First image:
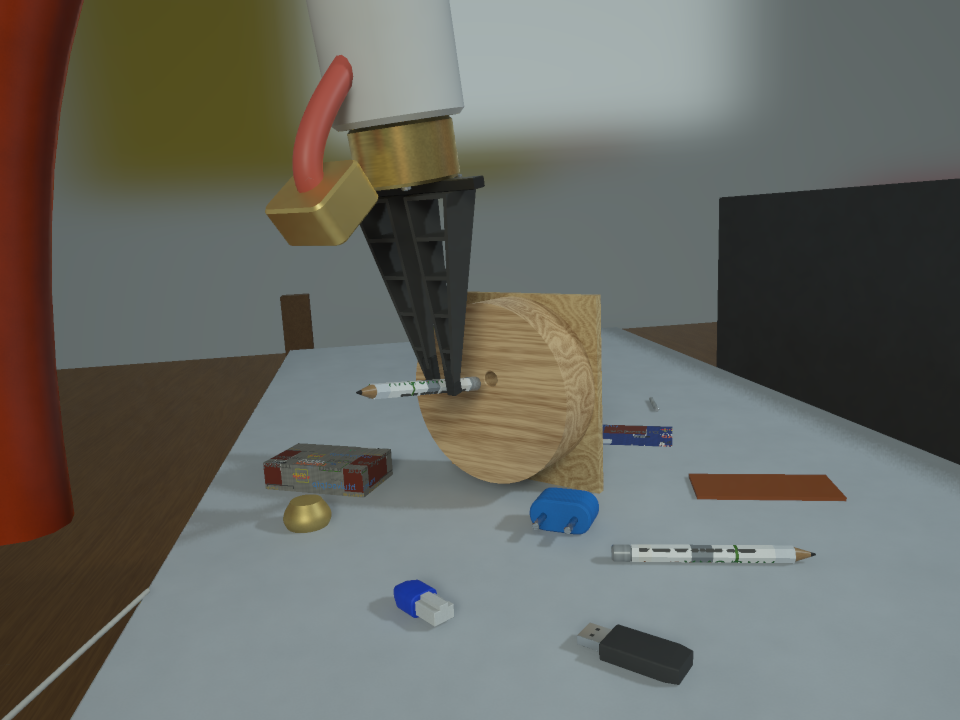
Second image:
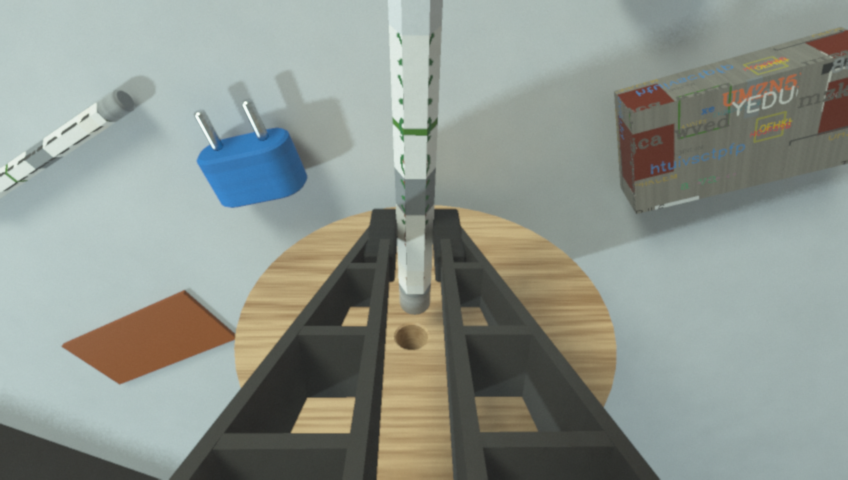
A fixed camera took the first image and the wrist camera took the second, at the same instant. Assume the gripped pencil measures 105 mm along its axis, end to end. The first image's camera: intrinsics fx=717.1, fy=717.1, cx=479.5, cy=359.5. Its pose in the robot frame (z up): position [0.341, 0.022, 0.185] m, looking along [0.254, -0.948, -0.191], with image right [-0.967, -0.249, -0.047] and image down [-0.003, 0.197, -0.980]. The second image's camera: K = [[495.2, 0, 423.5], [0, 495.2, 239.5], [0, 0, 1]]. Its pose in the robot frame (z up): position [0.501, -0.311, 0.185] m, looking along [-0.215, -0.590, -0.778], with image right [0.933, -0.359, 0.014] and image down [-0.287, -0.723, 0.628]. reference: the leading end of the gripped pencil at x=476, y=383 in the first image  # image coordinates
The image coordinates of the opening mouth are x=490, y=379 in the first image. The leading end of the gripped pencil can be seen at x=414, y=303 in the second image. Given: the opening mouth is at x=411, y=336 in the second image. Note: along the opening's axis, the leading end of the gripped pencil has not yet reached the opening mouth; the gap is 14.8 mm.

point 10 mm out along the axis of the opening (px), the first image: x=481, y=382
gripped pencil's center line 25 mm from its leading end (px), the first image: x=451, y=385
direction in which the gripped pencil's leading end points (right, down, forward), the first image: [0.59, -0.02, 0.81]
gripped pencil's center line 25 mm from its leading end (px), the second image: x=415, y=249
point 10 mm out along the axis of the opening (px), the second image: x=411, y=314
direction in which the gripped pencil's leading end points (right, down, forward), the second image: [-0.01, 0.67, 0.75]
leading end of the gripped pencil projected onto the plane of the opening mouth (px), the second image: x=414, y=336
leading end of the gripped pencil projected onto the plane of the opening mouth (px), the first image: x=489, y=378
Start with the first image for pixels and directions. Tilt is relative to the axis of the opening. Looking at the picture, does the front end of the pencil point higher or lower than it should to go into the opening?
lower
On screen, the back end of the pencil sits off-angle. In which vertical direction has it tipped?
Up
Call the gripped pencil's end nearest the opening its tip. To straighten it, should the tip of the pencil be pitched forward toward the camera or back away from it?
The tip should be pitched forward toward the camera.
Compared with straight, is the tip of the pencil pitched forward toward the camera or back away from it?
The tip is pitched back away from the camera.
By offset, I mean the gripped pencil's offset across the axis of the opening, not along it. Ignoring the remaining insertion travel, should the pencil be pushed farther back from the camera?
No.
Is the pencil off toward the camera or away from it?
away
